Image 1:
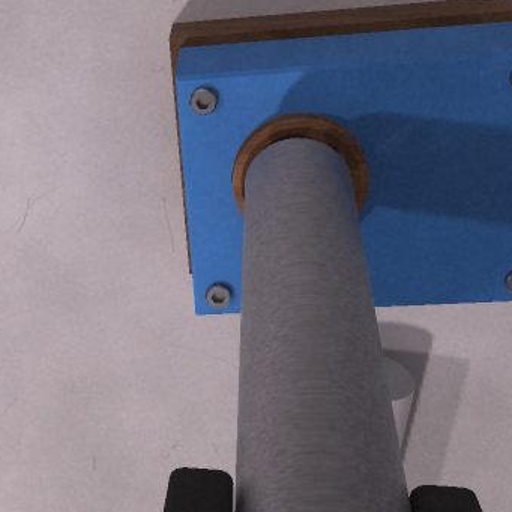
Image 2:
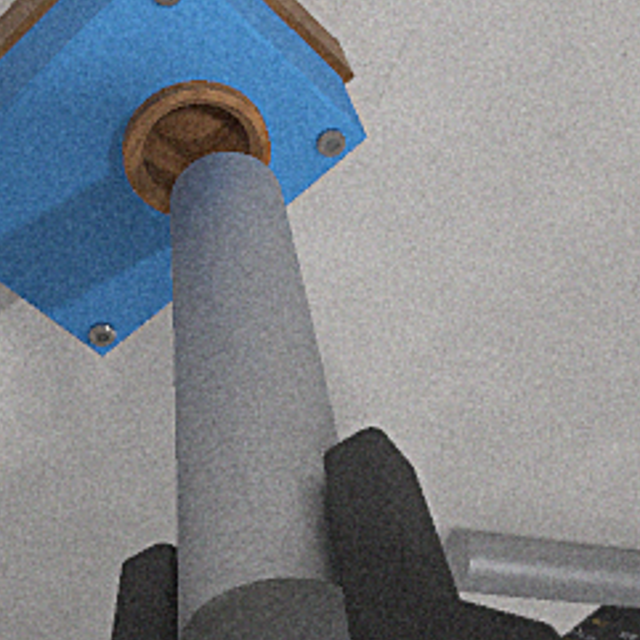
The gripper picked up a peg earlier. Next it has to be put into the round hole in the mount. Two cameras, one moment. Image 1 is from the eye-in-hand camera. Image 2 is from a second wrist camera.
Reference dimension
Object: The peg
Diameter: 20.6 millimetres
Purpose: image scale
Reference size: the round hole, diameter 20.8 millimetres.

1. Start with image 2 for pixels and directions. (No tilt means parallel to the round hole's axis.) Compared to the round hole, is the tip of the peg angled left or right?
Right.
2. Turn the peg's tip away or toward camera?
toward
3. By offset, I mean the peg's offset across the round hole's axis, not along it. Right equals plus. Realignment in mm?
-4 mm
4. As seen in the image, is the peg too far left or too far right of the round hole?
Too far right
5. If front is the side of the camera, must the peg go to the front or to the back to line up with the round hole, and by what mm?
To the front, 3 mm.
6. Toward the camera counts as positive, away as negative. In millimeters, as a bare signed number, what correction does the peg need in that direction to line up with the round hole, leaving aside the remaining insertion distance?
3
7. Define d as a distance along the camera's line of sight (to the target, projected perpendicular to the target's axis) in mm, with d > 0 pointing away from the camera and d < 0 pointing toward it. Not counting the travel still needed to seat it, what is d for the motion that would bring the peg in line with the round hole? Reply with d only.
-3
